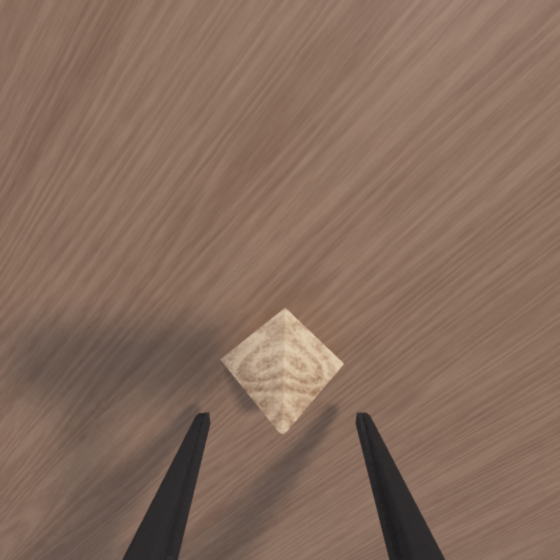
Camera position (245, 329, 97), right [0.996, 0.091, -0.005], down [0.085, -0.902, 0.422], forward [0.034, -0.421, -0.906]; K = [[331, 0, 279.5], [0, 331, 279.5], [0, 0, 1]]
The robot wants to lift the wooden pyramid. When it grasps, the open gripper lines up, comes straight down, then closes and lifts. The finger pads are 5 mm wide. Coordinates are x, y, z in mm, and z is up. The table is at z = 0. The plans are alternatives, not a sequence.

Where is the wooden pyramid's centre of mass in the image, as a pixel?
(282, 376)

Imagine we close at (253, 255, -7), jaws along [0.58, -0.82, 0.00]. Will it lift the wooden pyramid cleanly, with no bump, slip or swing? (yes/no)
no

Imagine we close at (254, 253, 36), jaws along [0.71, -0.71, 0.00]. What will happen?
The fingers miss it, and close on air.
